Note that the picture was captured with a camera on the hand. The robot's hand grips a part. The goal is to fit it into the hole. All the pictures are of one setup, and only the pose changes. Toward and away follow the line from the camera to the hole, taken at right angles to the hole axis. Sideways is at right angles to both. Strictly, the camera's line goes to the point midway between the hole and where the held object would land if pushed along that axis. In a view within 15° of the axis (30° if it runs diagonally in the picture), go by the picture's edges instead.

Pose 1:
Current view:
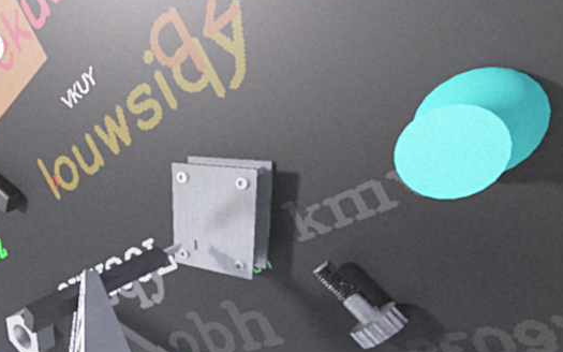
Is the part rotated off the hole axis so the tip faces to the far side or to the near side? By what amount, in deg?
7 deg to the near side
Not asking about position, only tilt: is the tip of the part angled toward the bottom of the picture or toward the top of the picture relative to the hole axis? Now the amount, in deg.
4 deg down
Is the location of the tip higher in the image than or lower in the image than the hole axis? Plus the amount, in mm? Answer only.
3.2 mm higher
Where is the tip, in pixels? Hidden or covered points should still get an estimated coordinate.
[180, 246]

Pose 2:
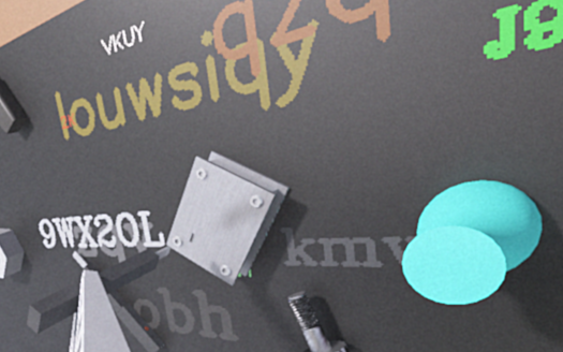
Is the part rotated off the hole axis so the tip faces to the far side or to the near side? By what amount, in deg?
0 deg
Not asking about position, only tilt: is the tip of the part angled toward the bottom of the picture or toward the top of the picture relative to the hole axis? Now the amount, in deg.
0 deg
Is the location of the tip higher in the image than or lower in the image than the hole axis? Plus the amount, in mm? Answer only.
0.0 mm
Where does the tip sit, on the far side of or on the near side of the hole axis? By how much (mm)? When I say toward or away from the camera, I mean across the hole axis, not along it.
0.0 mm
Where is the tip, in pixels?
[168, 250]

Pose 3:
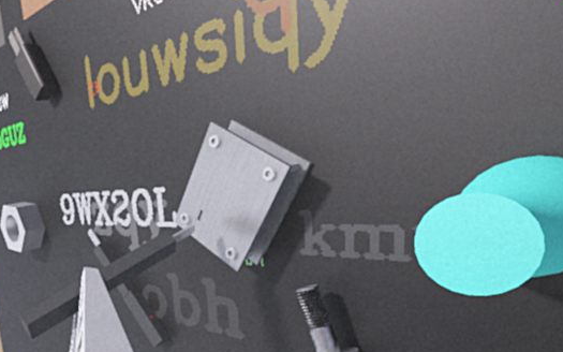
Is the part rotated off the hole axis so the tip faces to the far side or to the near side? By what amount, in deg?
15 deg to the near side
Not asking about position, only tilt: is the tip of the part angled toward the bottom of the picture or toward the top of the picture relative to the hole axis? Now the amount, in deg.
15 deg up
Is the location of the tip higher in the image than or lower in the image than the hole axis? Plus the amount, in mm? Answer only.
4.4 mm lower
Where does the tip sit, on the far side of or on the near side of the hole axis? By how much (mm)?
4.2 mm to the near side
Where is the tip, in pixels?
[194, 227]

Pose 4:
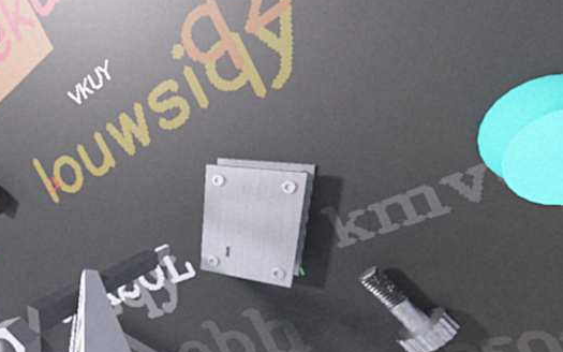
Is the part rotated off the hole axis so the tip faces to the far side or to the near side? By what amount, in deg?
6 deg to the near side
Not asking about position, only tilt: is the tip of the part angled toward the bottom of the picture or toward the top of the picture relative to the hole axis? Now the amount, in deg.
8 deg down
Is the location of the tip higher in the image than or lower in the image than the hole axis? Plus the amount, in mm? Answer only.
17.6 mm higher
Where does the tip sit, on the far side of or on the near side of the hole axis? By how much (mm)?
17.3 mm to the far side
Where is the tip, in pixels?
[168, 250]

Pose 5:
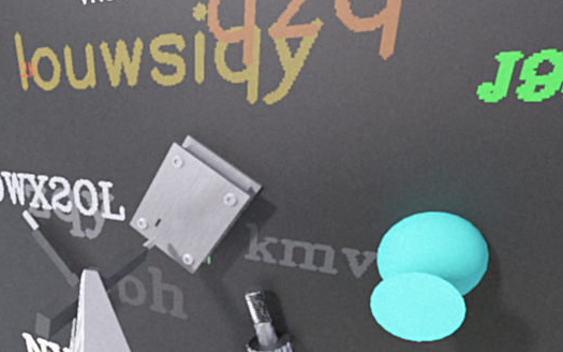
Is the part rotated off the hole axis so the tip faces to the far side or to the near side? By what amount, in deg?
2 deg to the far side
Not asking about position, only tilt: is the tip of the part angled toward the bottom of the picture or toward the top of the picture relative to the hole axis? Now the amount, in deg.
0 deg
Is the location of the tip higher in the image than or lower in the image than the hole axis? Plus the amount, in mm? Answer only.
5.8 mm lower
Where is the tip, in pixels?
[154, 240]

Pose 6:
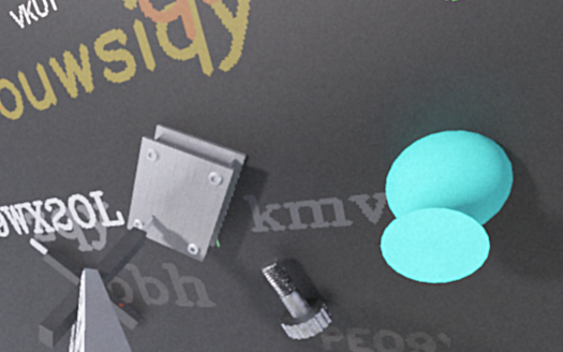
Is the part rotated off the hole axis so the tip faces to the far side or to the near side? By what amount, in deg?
0 deg
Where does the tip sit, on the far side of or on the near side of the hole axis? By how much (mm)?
0.1 mm to the far side
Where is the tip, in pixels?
[152, 220]

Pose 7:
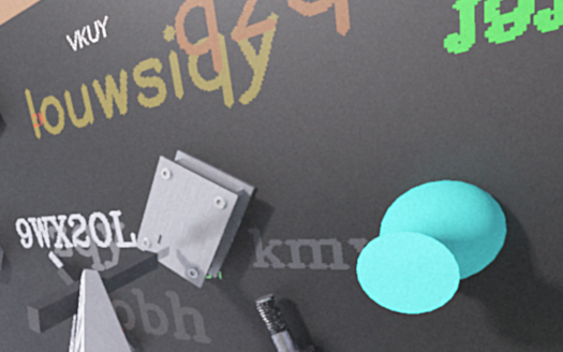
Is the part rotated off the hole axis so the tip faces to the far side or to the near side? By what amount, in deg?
1 deg to the far side
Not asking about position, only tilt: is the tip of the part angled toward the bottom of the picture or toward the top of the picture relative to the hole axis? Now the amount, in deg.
1 deg down
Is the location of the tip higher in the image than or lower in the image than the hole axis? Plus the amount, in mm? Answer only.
6.2 mm lower
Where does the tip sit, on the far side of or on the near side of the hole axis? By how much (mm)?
4.7 mm to the near side
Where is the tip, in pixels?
[168, 250]
